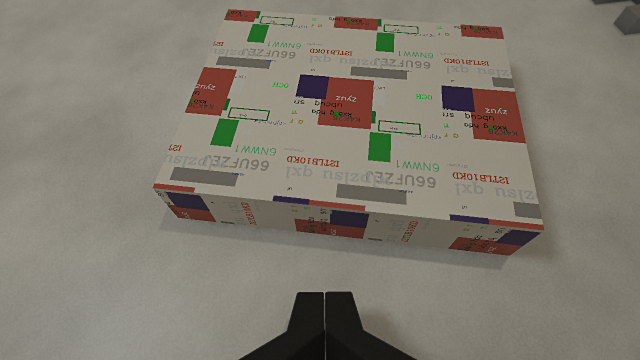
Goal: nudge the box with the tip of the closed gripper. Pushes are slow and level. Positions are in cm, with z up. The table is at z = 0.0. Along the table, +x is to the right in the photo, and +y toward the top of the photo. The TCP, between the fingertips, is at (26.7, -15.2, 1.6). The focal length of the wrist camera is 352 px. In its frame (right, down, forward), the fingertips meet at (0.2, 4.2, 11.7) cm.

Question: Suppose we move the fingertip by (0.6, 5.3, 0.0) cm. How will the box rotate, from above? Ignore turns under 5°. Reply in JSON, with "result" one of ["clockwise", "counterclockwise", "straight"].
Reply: {"result": "straight"}
